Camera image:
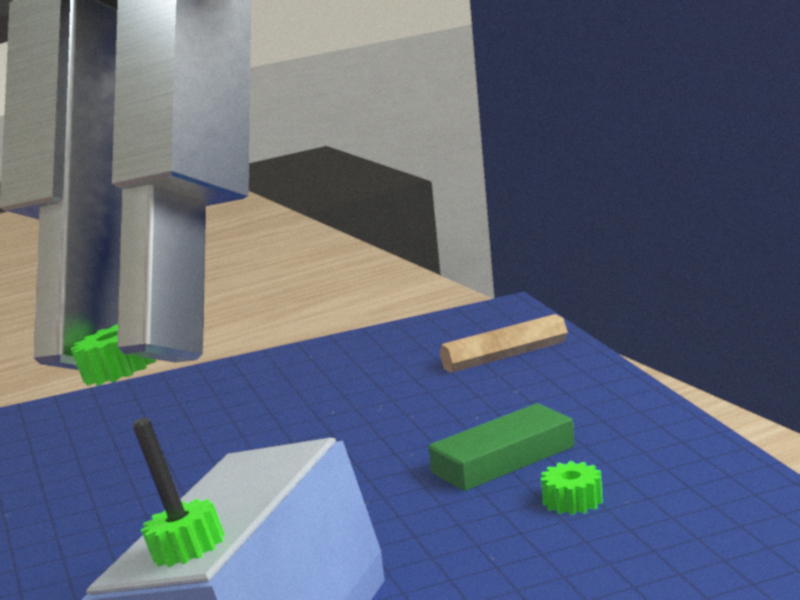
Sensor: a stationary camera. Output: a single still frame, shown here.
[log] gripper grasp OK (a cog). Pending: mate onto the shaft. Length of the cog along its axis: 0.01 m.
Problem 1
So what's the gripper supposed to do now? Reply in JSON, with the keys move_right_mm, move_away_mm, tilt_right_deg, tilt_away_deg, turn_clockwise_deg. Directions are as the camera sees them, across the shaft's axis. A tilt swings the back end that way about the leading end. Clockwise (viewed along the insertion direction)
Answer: {"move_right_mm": -0.1, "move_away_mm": -0.4, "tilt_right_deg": -1, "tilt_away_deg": 1, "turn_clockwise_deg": 0}
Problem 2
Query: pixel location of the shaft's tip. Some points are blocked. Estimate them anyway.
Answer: (140, 420)
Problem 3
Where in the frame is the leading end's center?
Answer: (121, 369)
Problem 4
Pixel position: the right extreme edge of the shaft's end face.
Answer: (146, 417)
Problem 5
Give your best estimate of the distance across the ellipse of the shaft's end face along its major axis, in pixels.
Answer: 13 px
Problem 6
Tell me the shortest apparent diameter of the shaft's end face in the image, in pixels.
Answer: 3 px
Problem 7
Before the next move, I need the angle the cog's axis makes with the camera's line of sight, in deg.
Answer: 76°
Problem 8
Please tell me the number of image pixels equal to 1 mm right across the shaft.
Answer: 3.7
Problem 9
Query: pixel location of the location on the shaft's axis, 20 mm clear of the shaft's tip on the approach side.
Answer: (114, 354)
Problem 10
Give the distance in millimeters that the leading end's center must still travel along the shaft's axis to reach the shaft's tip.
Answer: 15 mm
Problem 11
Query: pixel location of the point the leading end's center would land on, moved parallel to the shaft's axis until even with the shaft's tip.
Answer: (140, 419)
